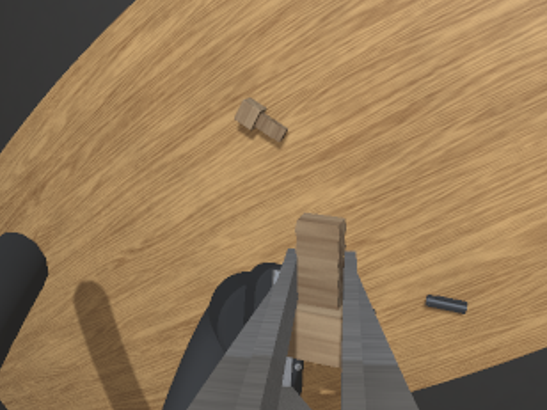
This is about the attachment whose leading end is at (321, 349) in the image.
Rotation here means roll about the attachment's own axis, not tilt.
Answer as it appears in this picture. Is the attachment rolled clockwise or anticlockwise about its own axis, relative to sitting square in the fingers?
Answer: clockwise

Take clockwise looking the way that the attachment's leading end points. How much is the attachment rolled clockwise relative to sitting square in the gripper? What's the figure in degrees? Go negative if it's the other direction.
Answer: 15.4
